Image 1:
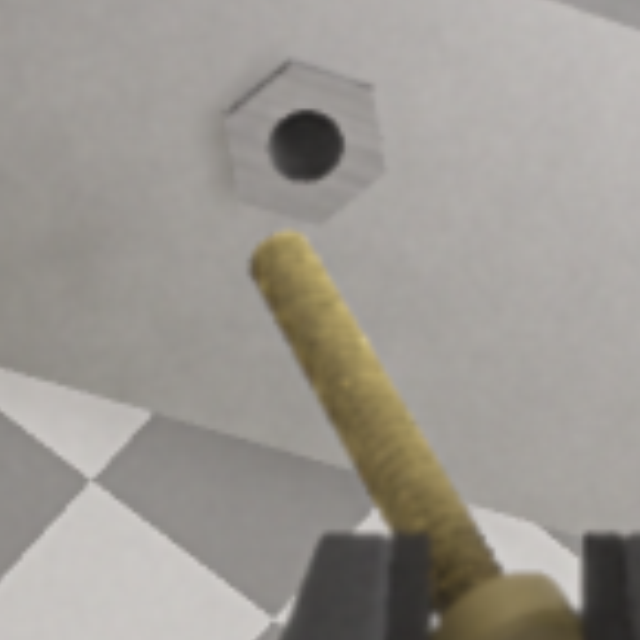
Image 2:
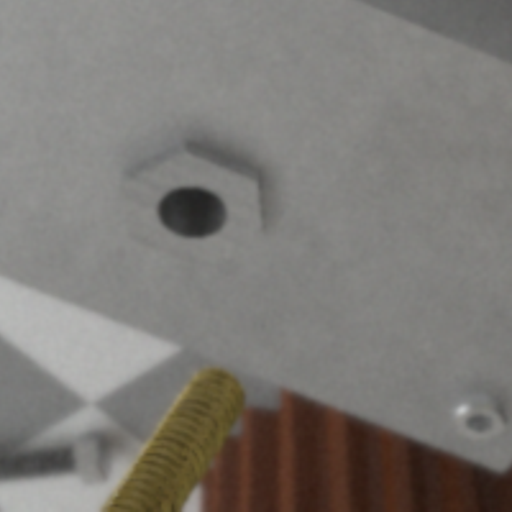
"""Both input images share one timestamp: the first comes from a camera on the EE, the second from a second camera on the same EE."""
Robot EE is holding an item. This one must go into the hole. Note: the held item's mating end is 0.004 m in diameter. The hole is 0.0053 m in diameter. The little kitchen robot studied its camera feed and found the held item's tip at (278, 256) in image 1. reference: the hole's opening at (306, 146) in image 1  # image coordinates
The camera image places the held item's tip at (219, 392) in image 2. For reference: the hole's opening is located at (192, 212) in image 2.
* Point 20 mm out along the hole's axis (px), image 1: (322, 263)
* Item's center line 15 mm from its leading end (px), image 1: (377, 431)
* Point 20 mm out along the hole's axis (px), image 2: (179, 422)
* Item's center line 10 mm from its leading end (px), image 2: (166, 471)
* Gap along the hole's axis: 17.5 mm
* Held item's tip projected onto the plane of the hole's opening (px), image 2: (225, 211)
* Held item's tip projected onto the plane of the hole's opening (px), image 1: (269, 154)
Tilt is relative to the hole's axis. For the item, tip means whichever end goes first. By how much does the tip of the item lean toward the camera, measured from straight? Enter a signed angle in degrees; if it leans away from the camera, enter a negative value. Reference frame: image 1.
19°
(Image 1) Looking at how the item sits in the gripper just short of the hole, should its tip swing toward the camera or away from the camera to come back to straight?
Its tip should swing 19° away from the camera.
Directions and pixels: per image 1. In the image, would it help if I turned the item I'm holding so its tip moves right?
Yes
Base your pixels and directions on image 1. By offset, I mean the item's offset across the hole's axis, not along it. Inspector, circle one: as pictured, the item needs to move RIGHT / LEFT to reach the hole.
Right
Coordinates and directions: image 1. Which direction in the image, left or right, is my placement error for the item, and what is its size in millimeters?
Left, 2.5 mm
